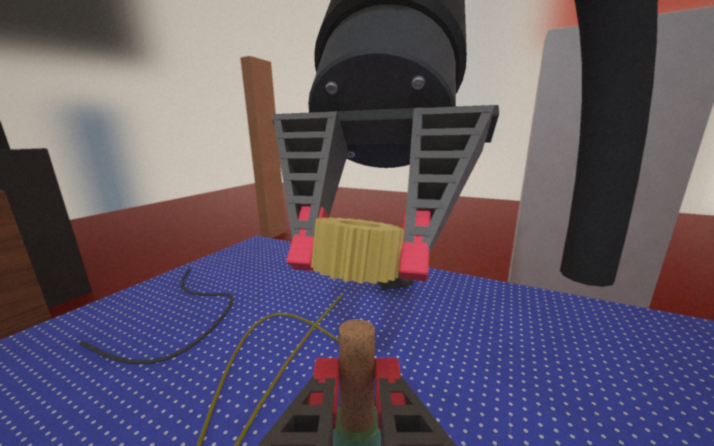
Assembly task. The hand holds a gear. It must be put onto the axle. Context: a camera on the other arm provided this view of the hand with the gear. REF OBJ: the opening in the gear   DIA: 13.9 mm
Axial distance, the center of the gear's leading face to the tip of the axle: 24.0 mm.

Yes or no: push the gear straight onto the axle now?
No. Swing the gear's tail end 7° left and 6° towards the camera, pivoting on its leading end. Move the gear 0.0007 m right and 0.0027 m away from the camera. Then slide it straight on.

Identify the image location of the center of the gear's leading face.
(354, 269)

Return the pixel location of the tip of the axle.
(357, 328)

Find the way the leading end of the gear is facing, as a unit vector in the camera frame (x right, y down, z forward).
[-0.11, 0.99, 0.10]

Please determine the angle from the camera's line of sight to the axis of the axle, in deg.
58

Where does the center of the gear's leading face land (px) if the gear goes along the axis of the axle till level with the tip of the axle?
(354, 332)
